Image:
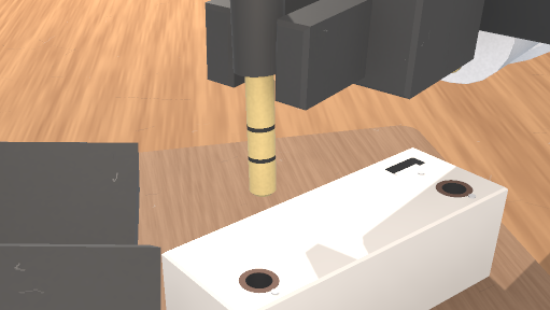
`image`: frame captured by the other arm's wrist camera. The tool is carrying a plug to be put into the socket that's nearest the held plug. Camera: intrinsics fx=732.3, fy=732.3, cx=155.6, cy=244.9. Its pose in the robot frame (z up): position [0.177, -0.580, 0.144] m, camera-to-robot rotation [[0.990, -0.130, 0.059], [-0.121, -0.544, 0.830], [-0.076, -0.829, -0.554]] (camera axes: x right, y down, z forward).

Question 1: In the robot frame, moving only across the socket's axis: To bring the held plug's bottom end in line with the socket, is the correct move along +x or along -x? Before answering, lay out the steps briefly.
Move right ≈ -0.8 mm, along [0.97, -0.24, 0.00]
Move farther from the camera ≈ -3.1 mm, along [0.24, 0.97, 0.00]
x: -0.8 × 0.97 + -3.1 × 0.24 = -1.5 mm
Answer: -x

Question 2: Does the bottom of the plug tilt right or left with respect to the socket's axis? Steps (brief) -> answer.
Bottom at (262, 192)
30 mm back along its center line: (259, 69)
If it were straight, that would be at (263, 71)
The difference has a component of 4.5 px left
At about 4.67 px/mm, that's 4.5 / 4.67 = 1.0 mm
Its rear end leans asin(1.0 / 30) = 2° that way, so its bottom points right
Answer: right

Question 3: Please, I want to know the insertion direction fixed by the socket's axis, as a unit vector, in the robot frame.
[0.00, 0.00, -1.00]

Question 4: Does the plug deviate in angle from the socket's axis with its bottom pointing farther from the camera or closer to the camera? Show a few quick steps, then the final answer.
If it were straight, the plug would be seen about 60° from end-on
It's seen about 64° from end-on
Its rear end leans 64 - 60 = 4° farther from the camera, so its bottom points closer to the camera
Answer: closer

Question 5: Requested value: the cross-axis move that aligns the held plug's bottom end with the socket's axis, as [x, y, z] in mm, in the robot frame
[-1.6, -2.8, 0.0]

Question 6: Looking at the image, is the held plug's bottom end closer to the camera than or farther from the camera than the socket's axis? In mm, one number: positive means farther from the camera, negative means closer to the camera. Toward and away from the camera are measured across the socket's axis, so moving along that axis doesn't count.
3.1

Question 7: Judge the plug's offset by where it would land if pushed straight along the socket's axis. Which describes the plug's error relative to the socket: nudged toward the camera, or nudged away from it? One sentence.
It's nudged away from the camera.
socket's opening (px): (259, 280)
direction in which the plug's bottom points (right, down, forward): [0.10, 0.86, 0.50]
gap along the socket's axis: 23.8 mm
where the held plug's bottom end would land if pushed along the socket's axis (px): (262, 273)
